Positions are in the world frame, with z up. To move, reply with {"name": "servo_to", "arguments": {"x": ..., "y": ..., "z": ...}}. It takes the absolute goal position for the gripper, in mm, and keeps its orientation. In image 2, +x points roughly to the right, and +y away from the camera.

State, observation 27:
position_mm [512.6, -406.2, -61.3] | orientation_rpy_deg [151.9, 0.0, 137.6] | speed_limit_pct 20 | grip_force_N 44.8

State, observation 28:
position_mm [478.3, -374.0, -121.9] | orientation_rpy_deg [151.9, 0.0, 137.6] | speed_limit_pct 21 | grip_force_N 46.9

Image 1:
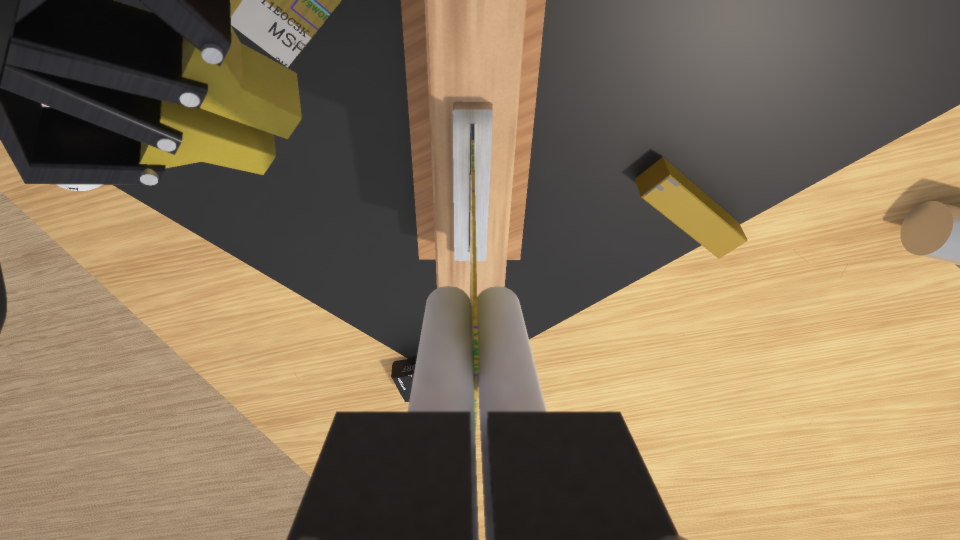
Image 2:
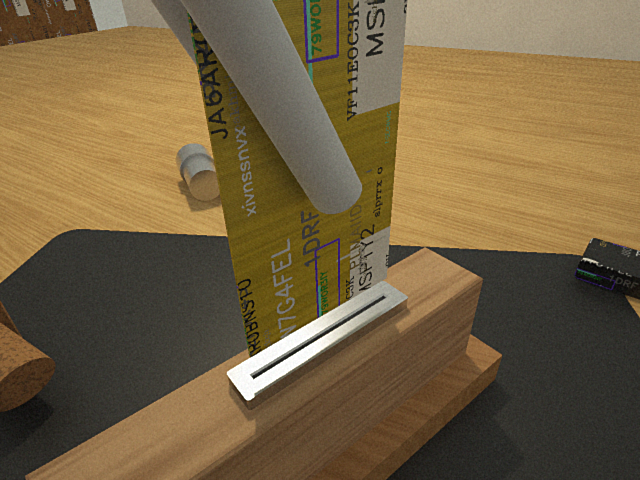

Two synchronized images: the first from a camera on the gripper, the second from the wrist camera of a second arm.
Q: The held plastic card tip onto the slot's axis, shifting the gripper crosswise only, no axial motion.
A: {"name": "servo_to", "arguments": {"x": 478.4, "y": -373.9, "z": -121.9}}
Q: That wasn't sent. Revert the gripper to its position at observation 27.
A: {"name": "servo_to", "arguments": {"x": 512.6, "y": -406.2, "z": -61.3}}
